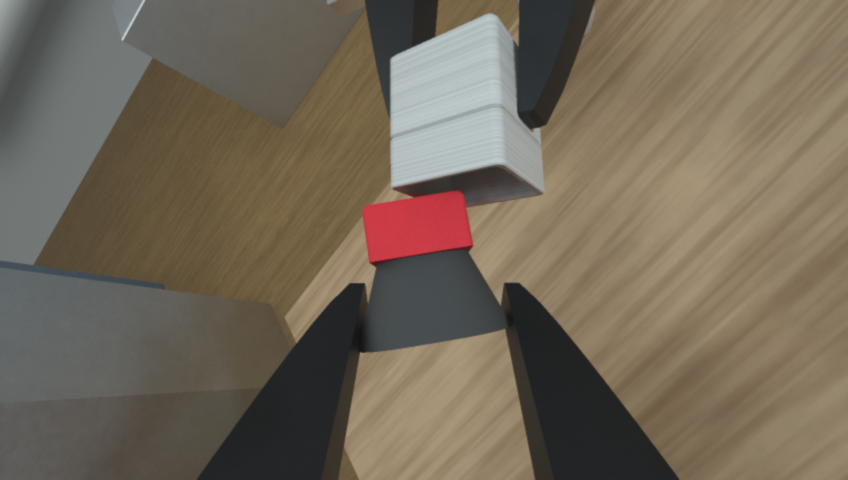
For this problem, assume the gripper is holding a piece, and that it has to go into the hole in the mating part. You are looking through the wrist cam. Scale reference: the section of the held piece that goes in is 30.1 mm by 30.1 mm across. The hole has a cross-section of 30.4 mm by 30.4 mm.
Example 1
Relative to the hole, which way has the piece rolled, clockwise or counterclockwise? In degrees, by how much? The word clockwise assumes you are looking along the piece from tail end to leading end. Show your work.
Across its leading end, its midline runs from [370, 216] to [457, 202]
Matched to the hole, that would run from [380, 220] to [451, 197]
So it's rolled about 33° clockwise
Final answer: Clockwise, 33 degrees
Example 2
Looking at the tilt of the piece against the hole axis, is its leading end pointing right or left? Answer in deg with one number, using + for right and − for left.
-8
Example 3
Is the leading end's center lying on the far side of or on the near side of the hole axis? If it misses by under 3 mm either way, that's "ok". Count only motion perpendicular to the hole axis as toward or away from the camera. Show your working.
Leading end at [414, 209], hole at [470, 191]
Gap along the axis ≈ 2.6 mm
Pushed straight in, it lands at [414, 201]
Its miss has a component of 8.4 px to the far side
Scale that way ≈ 0.85 px/mm
Offset = 8.4 / 0.85 = 9.9 mm
Final answer: Far side
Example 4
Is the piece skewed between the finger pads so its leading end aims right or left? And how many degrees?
Left, 9 degrees
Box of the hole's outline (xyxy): [399, 167, 536, 208]
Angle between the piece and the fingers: 47 degrees
